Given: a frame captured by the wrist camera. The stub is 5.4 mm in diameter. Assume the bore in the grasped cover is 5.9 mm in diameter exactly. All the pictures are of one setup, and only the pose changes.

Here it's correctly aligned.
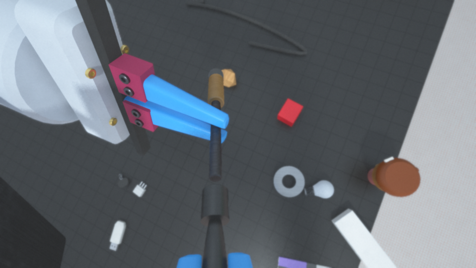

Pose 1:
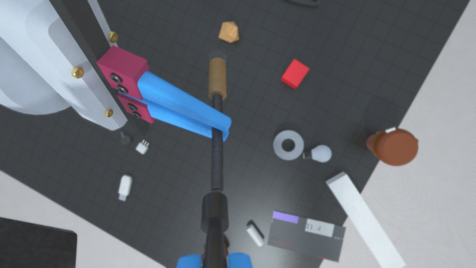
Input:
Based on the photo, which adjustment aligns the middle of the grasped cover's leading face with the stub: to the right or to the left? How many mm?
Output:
right, 0.9 mm
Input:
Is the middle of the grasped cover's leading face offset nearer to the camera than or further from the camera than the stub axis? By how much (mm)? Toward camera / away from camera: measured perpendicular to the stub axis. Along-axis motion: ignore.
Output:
further, 0.7 mm
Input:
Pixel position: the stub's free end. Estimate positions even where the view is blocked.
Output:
[217, 191]
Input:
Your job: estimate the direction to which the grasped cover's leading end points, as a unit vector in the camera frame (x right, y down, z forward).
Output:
[-0.08, -0.52, 0.85]

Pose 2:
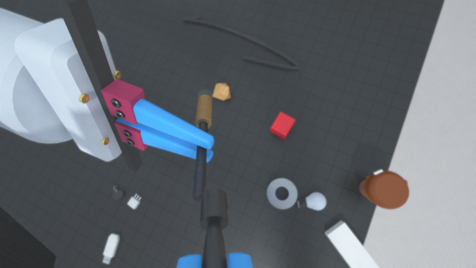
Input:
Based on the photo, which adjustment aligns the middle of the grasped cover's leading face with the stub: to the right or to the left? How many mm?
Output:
left, 6.5 mm
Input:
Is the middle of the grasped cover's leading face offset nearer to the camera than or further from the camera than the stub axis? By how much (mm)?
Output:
nearer, 8.8 mm
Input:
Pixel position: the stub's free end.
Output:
[198, 198]
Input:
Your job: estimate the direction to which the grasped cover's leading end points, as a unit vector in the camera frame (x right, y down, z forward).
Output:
[-0.09, -0.60, 0.79]

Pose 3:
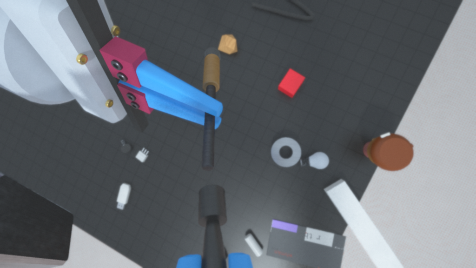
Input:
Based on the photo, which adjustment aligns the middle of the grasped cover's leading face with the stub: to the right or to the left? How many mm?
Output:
left, 2.1 mm
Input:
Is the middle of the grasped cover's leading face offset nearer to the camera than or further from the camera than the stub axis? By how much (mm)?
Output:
nearer, 3.6 mm
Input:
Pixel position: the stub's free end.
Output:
[207, 168]
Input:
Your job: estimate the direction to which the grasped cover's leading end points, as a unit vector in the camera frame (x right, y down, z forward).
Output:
[-0.11, -0.69, 0.71]

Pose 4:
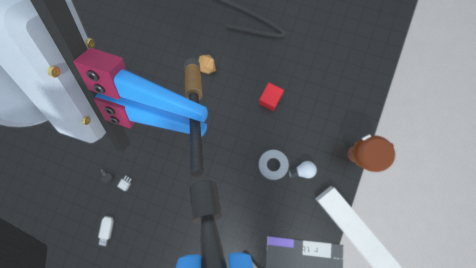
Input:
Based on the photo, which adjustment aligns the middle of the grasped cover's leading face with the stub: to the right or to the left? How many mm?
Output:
left, 2.1 mm
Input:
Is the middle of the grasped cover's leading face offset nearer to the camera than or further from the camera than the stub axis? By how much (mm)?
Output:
nearer, 3.9 mm
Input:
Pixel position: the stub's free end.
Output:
[197, 174]
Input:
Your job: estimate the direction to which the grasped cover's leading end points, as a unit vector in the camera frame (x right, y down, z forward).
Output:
[-0.21, -0.81, 0.55]
